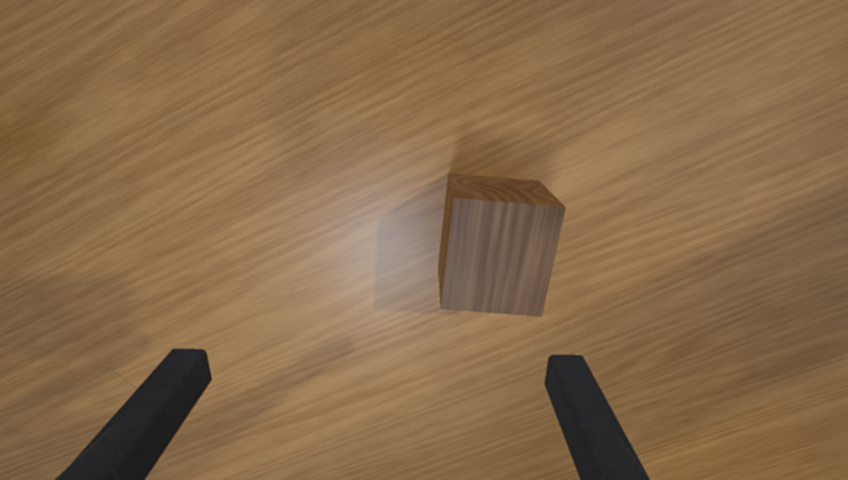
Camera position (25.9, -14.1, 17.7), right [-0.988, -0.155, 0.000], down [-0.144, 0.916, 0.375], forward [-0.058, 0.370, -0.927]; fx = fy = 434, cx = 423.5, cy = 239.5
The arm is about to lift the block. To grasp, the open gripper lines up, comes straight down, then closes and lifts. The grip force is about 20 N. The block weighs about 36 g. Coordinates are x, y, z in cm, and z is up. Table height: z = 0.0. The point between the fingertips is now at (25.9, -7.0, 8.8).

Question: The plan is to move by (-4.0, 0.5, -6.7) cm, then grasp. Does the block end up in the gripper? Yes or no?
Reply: Yes

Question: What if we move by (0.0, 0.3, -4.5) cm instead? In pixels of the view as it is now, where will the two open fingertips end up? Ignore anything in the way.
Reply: (269, 288) and (510, 292)

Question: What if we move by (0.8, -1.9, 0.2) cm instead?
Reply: (168, 300) and (535, 306)
